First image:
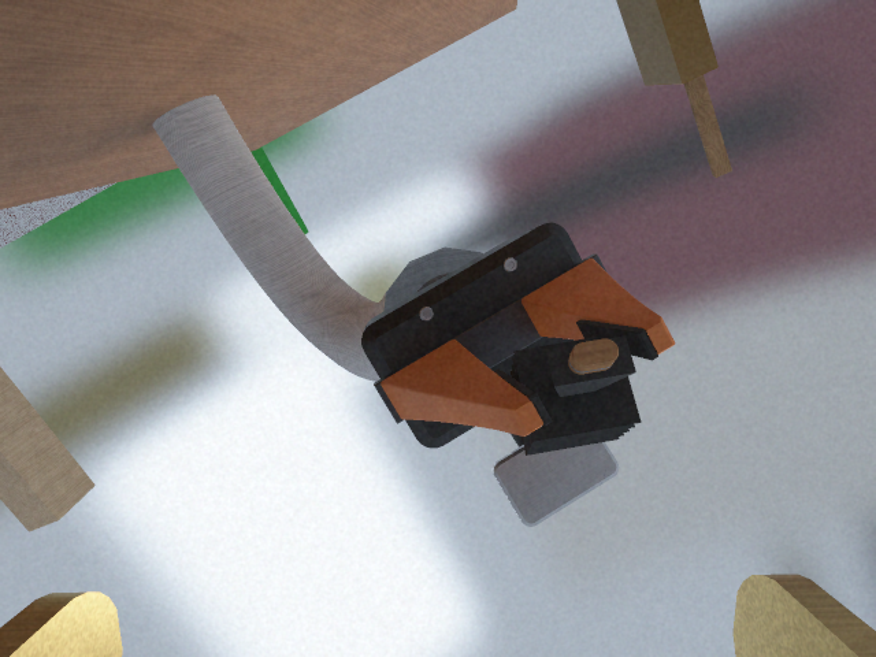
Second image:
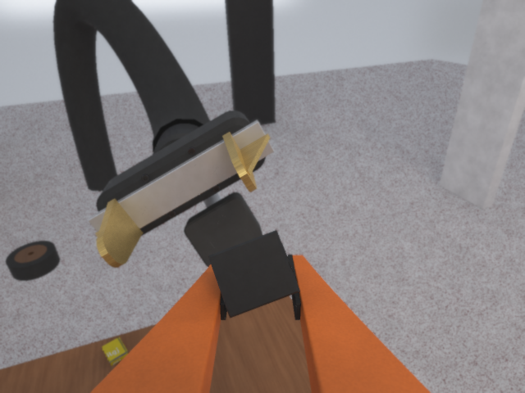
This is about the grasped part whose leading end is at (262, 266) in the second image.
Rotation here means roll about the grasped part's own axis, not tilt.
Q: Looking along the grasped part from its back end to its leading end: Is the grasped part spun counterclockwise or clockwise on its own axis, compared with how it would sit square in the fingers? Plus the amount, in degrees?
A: 21° counterclockwise
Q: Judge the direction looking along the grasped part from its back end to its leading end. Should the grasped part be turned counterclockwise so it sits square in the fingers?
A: no
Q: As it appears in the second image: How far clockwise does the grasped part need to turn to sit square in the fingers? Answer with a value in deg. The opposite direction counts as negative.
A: 21
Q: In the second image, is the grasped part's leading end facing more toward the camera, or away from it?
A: away
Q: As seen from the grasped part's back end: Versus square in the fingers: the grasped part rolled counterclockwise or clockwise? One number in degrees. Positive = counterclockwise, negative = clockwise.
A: 21
